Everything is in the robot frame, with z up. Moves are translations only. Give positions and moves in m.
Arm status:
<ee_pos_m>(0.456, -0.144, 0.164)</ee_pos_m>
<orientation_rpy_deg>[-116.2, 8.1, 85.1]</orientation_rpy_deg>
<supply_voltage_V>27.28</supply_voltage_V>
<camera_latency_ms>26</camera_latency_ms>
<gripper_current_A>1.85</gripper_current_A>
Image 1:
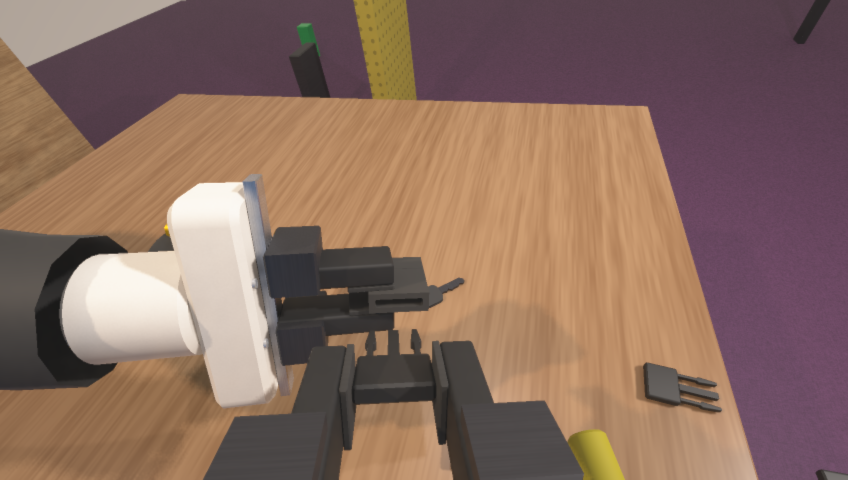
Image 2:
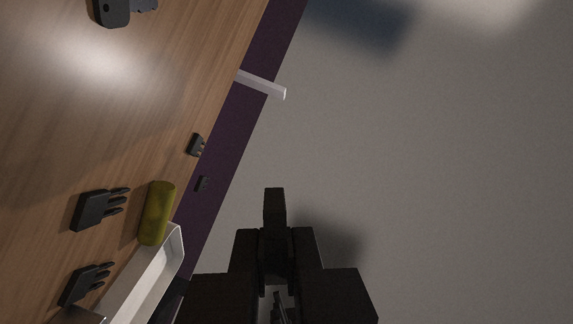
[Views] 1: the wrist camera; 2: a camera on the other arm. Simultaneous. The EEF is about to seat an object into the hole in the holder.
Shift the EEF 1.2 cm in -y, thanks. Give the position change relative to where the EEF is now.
(0.000, -0.012, 0.000)
